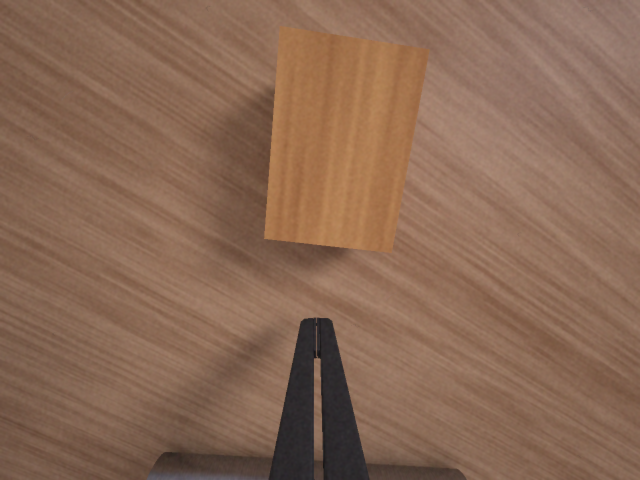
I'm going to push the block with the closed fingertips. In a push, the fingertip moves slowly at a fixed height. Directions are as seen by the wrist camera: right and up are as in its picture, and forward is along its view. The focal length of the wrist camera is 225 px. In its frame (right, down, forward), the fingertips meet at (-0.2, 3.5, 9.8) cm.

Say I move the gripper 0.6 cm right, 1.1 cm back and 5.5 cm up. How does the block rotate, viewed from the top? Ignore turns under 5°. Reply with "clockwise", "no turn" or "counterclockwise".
no turn

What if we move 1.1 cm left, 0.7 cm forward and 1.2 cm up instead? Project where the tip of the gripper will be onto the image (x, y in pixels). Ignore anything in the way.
(292, 290)

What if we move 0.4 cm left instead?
(307, 321)
